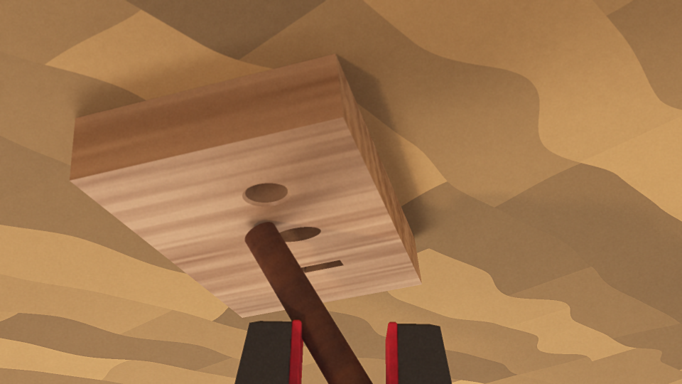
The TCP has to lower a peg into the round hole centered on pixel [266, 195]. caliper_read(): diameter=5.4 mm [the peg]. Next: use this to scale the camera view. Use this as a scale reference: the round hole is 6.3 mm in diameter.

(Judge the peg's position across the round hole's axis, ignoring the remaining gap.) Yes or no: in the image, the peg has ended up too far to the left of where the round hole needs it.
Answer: Yes
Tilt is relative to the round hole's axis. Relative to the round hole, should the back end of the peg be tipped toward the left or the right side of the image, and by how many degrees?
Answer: Toward the left side, 24.3 degrees
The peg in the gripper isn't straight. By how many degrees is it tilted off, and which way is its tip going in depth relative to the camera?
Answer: 6.2°, tip away from the camera
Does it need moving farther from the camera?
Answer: No.
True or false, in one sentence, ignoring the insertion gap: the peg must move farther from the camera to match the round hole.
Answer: False, it must not move farther from the camera.
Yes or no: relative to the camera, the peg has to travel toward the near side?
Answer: Yes
